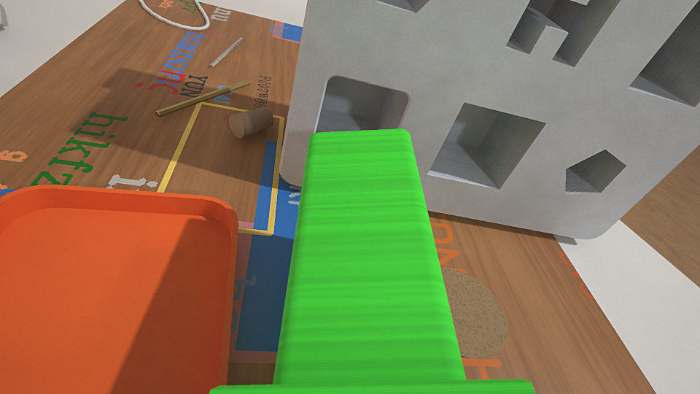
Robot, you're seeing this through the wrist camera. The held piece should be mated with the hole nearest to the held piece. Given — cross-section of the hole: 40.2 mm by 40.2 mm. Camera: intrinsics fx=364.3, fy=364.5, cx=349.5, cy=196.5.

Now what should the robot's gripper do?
Twist the held piece 17.8° clockwise, as seen from its tail end. Move the held piece 0.001 m to the right. Then push it straight in.
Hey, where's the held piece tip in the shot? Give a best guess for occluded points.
[360, 169]
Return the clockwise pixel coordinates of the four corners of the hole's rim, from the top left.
[329, 74], [411, 95], [384, 161], [312, 146]
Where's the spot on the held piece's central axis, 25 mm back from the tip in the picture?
[362, 211]
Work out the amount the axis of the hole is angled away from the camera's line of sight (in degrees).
30.4
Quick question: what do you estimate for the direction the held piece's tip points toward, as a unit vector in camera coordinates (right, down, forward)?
[0.00, -0.67, 0.74]
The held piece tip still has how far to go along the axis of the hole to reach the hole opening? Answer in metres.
0.039 m
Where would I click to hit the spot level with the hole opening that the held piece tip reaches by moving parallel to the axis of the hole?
[357, 121]
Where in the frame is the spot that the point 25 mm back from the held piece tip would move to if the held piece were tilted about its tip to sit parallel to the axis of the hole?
[363, 211]
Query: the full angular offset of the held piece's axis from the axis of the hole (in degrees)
0.9
